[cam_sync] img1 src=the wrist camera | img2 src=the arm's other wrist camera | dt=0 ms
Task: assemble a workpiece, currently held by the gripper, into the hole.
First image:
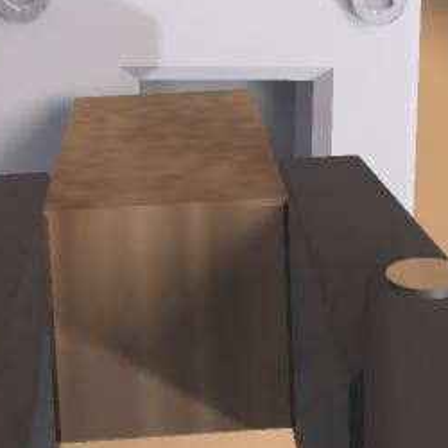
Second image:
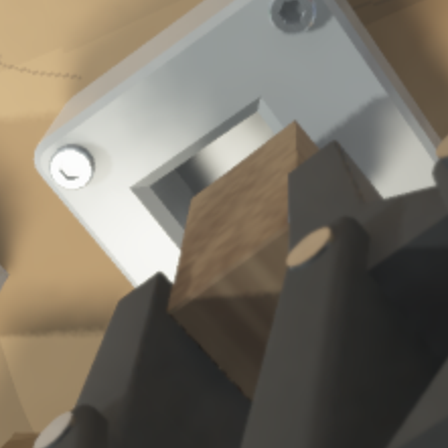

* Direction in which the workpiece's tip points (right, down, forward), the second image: [0.03, -0.40, 0.92]
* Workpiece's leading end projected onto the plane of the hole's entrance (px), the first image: [167, 157]
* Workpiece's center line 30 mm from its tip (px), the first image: [170, 289]
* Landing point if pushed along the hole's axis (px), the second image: [284, 190]
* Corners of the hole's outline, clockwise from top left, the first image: [136, 83], [315, 84], [311, 256], [135, 257]
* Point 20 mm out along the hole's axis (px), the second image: [236, 260]
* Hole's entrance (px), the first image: [225, 171]
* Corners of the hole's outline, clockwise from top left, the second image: [147, 190], [257, 115], [335, 221], [227, 290]
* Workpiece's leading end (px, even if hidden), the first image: [167, 177]
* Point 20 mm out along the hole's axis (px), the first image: [236, 233]
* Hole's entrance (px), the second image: [241, 206]

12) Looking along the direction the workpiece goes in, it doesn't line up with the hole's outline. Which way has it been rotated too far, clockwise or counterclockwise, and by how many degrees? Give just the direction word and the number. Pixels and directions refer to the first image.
counterclockwise 3.2

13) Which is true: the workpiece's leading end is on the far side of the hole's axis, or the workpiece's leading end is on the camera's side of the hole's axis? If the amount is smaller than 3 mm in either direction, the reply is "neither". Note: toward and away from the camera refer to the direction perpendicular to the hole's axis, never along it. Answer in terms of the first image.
neither

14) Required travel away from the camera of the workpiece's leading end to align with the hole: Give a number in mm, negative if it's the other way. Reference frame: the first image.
+2
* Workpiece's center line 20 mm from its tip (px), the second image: [284, 265]
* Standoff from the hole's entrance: 7 mm
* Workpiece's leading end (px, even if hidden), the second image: [284, 207]
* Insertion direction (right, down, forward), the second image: [0.03, -0.40, 0.92]

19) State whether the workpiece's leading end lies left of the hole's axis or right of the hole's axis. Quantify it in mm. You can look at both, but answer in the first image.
Left, 6 mm

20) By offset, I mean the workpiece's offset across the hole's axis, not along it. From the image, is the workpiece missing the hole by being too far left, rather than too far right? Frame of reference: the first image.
Yes
